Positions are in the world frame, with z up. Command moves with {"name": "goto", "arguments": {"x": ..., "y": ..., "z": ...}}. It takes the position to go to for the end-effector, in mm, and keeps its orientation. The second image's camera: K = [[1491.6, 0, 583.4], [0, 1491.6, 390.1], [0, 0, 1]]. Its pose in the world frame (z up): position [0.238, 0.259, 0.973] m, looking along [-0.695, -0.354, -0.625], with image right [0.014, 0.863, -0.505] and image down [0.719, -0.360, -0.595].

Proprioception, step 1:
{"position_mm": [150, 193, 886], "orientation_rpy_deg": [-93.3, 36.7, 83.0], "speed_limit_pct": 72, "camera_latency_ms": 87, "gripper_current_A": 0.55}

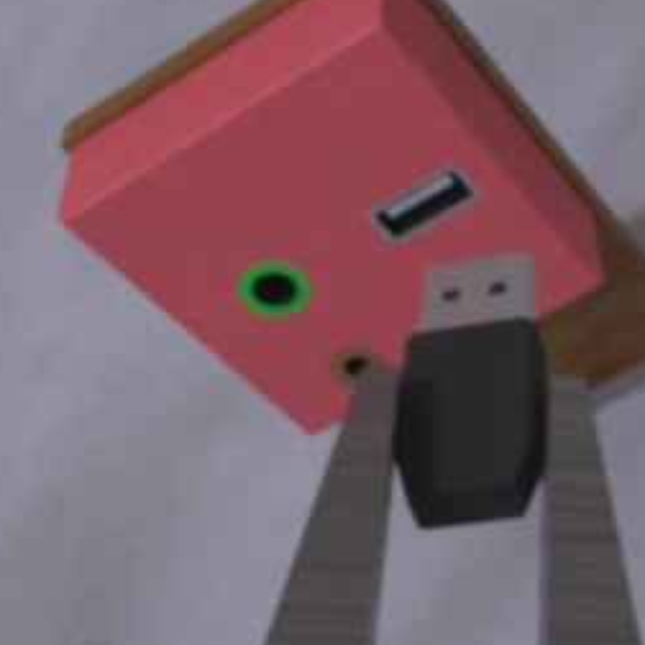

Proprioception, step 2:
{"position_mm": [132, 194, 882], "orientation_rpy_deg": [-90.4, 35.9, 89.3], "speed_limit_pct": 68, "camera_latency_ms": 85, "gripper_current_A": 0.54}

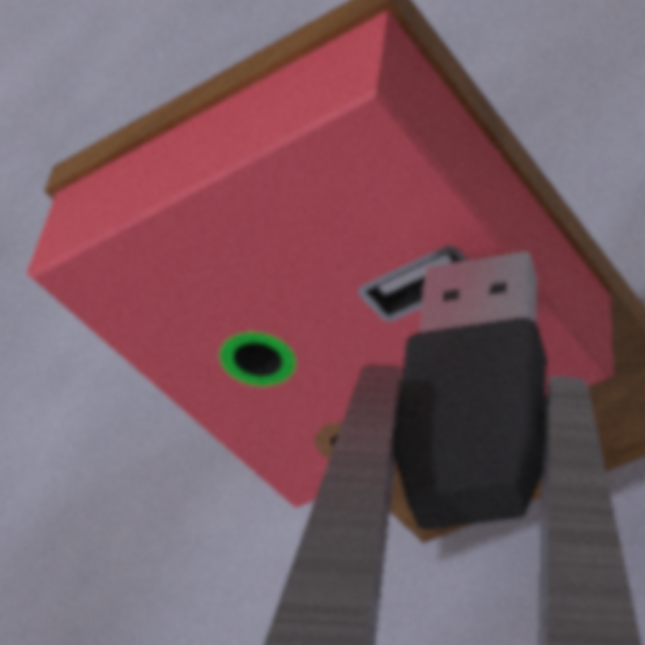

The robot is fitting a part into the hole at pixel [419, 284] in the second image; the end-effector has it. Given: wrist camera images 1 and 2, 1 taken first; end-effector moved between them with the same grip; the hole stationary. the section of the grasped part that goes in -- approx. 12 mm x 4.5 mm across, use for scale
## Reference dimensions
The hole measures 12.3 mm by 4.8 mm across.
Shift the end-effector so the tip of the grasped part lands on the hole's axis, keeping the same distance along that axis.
{"name": "goto", "arguments": {"x": 132, "y": 185, "z": 882}}

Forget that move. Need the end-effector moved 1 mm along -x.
{"name": "goto", "arguments": {"x": 131, "y": 194, "z": 882}}

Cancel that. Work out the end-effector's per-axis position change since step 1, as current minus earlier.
[-18, 1, -4]

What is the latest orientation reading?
[-90.4, 35.9, 89.3]
